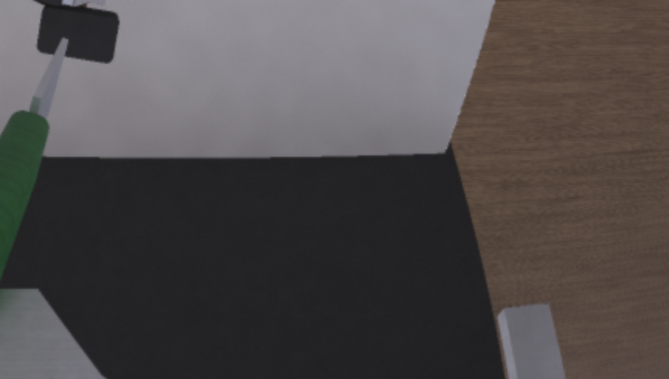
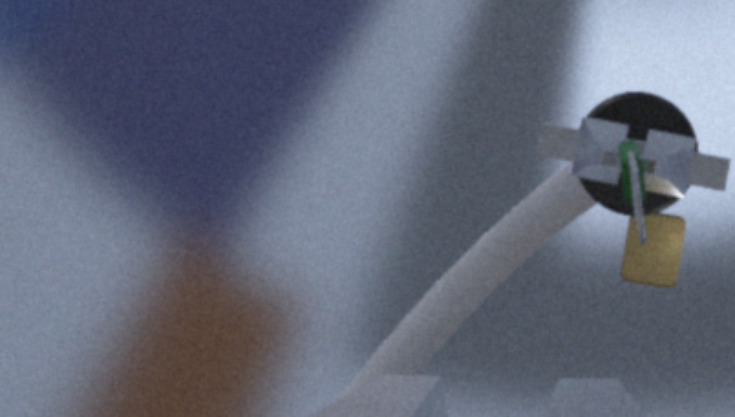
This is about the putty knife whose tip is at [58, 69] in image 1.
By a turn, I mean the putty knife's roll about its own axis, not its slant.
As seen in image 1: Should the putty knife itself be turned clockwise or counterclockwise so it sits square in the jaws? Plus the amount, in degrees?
16.9° counterclockwise
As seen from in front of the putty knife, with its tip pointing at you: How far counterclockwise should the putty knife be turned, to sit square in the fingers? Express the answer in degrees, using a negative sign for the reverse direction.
-16.9
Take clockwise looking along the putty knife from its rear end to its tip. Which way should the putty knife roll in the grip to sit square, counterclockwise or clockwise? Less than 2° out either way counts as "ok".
Counterclockwise
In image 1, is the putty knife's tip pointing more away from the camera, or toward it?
Away
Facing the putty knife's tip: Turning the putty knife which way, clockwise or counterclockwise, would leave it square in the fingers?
Clockwise
